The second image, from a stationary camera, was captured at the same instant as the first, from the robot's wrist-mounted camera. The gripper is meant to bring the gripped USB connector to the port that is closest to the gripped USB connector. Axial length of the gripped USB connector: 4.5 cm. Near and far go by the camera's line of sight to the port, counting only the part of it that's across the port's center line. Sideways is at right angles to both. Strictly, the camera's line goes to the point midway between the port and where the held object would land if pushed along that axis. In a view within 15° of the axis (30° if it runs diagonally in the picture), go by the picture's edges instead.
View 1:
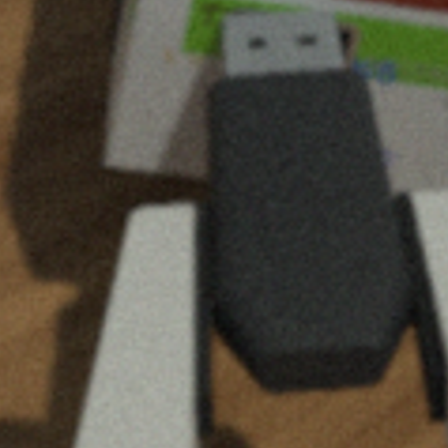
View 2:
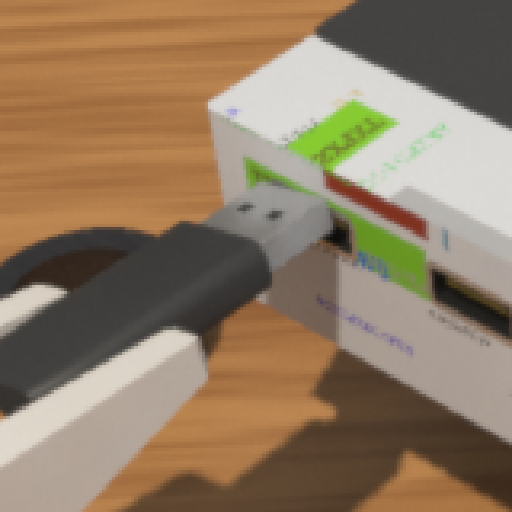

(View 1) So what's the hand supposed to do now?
Roll the gripped USB connector 13 degrees clockwise, as seen from its tail end. Move the gripped USB connector 1.2 mm right and 2.4 mm farther from the camera. Then push it straight in.
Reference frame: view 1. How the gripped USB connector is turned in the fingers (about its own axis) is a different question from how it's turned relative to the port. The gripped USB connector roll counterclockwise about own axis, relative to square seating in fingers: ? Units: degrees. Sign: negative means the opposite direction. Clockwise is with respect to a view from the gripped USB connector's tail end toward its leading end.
0
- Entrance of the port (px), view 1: [291, 42]
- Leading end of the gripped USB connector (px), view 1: [278, 28]
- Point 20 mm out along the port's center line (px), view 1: [305, 171]
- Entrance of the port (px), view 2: [314, 220]
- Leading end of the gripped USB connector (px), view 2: [297, 204]
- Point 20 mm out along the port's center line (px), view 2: [193, 306]
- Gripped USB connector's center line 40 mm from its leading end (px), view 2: [45, 375]
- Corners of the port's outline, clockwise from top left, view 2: [275, 184], [348, 223], [353, 256], [280, 217]
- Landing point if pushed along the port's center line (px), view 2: [301, 202]
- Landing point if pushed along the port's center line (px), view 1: [278, 24]
